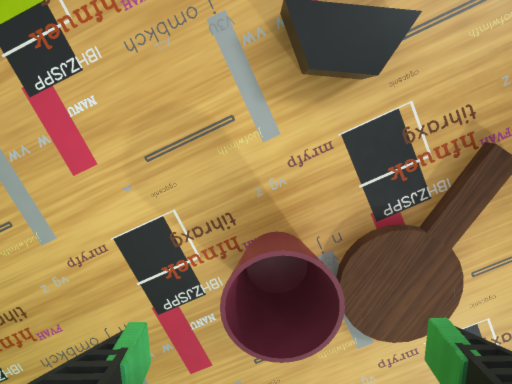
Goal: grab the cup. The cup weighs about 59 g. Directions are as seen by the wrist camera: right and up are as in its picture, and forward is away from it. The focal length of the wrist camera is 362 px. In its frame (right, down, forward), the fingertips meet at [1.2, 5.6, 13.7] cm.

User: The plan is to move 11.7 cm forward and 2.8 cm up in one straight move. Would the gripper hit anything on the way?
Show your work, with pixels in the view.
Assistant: Path of the gripper's tip: [287, 341] to [273, 232]
Height above the table: 17.2 cm to 5.1 cm
Nothing is in the way.
Answer: No
